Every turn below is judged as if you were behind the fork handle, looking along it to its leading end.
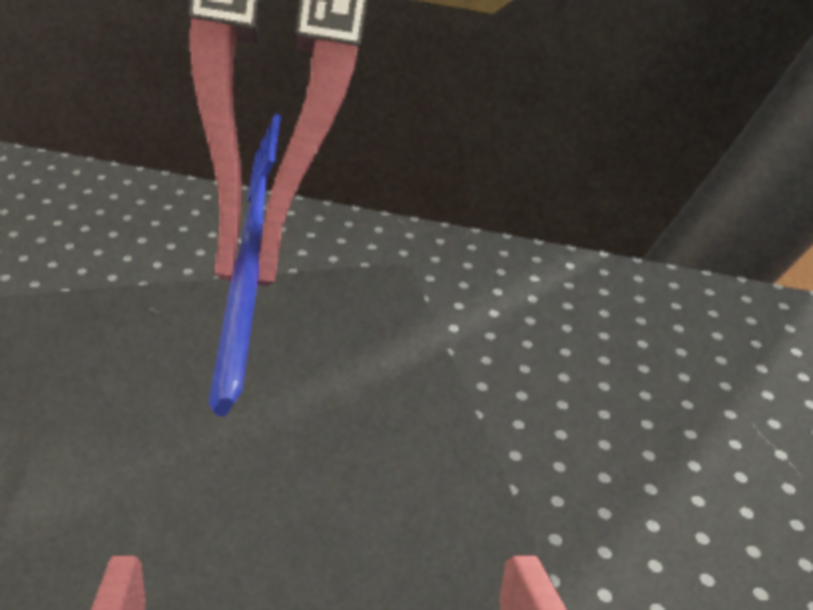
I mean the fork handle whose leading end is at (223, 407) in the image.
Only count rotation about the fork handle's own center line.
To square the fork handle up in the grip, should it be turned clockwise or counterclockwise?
clockwise

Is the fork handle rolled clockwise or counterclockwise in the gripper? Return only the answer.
counterclockwise
